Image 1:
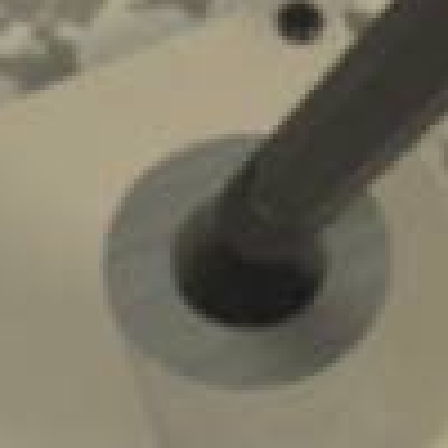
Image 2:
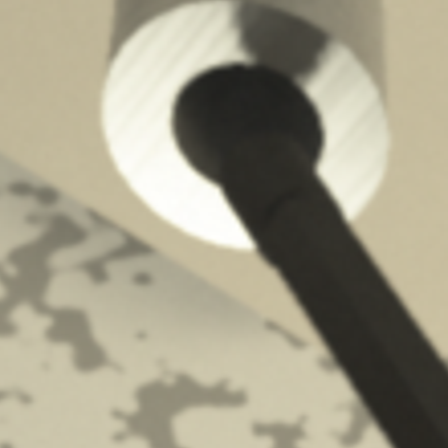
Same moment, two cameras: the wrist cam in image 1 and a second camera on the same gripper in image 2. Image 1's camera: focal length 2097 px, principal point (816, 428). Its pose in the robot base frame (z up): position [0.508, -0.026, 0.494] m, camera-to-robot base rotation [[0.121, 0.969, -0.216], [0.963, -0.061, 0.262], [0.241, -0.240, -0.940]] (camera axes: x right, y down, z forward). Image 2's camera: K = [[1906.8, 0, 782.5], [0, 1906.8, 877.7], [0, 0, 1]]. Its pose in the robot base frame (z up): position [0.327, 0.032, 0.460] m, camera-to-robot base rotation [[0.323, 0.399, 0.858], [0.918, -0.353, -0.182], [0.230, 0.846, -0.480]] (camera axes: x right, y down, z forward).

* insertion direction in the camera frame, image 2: [-0.14, -0.81, 0.57]
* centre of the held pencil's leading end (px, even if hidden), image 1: (261, 219)
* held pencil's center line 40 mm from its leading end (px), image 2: (430, 424)
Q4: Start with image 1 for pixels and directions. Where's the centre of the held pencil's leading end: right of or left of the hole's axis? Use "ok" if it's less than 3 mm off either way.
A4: ok
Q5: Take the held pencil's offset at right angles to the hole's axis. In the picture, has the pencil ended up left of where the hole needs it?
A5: No
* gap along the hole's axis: 8 mm
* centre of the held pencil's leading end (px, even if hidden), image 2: (260, 170)
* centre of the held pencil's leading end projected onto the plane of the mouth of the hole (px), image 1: (267, 255)
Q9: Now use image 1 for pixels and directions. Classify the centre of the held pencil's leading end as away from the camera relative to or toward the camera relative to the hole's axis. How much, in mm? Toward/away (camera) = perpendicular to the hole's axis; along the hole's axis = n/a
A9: 0 mm
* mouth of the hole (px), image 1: (249, 259)
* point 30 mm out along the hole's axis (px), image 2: (241, 327)
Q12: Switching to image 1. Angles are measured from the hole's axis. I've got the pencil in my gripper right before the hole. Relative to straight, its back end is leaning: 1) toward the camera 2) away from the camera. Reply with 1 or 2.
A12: 1
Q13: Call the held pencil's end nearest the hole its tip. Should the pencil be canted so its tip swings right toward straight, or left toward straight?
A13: Right
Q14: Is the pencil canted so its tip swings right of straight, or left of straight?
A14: Left
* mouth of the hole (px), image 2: (248, 131)
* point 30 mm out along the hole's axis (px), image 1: (222, 103)
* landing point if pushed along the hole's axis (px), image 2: (261, 123)
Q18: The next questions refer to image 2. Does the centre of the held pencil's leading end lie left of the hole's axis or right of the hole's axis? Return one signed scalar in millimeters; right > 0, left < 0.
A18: +1
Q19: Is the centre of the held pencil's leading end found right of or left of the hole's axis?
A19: right
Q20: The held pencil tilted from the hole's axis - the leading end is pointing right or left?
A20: left
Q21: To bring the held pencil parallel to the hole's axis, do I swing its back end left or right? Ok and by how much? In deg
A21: left, 21°
